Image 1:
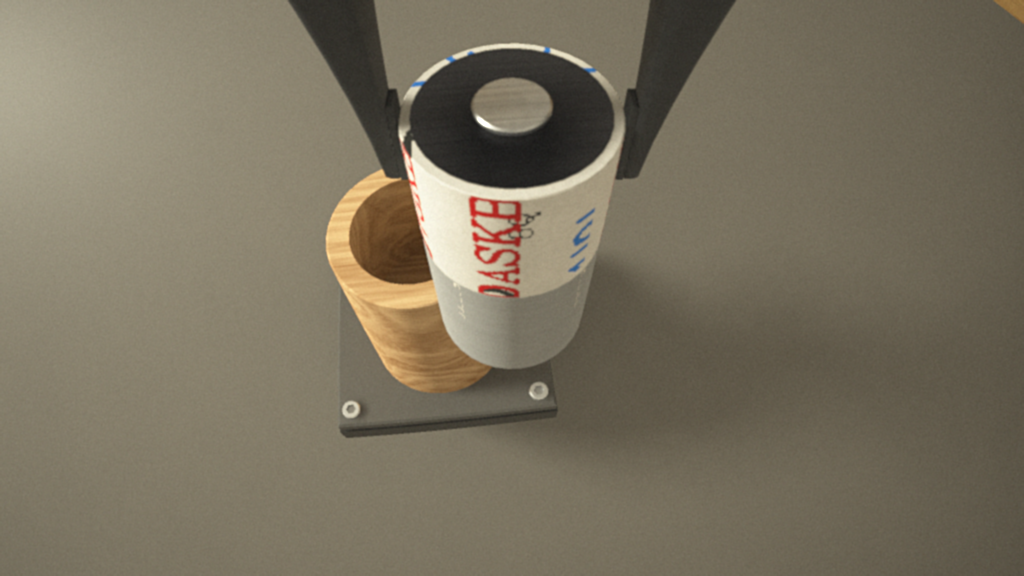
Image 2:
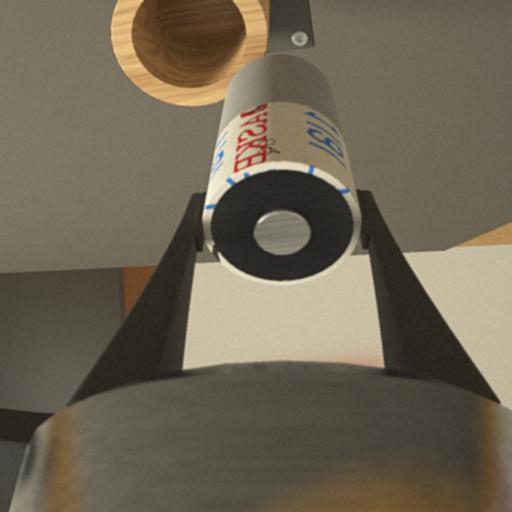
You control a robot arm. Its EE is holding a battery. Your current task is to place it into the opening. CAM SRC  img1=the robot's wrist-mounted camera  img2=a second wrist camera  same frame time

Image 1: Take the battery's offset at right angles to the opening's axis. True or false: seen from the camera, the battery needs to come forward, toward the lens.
False
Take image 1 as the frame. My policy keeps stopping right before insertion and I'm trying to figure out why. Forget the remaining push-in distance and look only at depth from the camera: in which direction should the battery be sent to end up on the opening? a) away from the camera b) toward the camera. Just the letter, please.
a
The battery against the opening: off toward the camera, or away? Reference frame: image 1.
toward the camera
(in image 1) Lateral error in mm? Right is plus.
21 mm
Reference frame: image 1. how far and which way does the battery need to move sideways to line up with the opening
21 mm left
